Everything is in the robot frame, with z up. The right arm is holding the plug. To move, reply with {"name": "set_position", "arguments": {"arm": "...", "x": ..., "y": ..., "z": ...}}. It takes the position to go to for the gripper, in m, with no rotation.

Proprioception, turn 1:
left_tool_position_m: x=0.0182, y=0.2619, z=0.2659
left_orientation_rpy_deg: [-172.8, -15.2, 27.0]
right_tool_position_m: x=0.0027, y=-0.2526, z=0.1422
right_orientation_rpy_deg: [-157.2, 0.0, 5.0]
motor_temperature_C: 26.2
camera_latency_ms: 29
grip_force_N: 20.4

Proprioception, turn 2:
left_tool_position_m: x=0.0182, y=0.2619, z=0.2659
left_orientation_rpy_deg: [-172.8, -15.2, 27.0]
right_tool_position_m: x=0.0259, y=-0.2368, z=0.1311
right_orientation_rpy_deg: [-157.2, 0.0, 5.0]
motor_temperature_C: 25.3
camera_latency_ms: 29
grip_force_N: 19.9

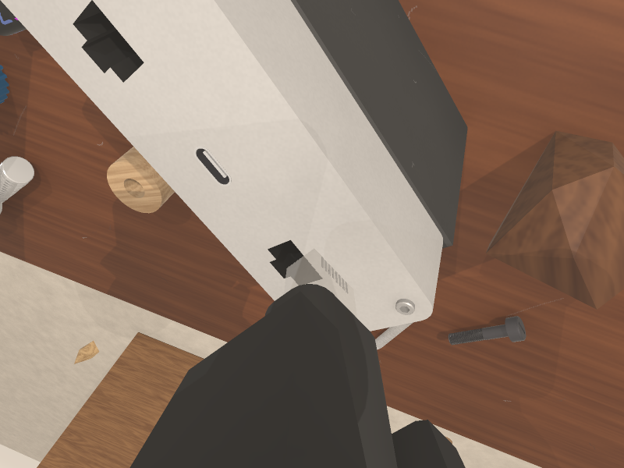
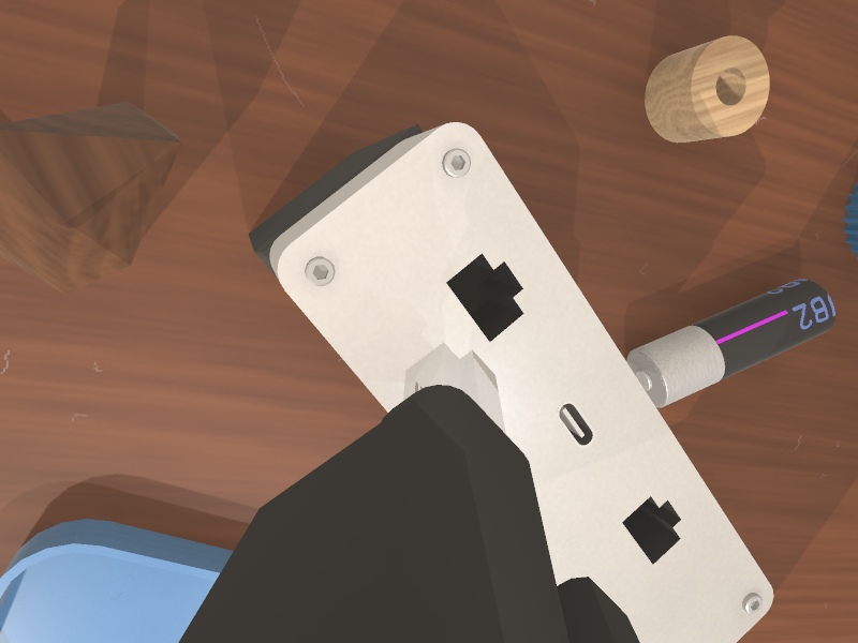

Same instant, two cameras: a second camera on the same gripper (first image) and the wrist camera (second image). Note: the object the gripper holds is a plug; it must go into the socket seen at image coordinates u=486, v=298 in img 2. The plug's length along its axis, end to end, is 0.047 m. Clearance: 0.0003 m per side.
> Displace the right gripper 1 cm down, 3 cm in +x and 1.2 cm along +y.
{"name": "set_position", "arguments": {"arm": "right", "x": 0.0559, "y": -0.2248, "z": 0.1211}}
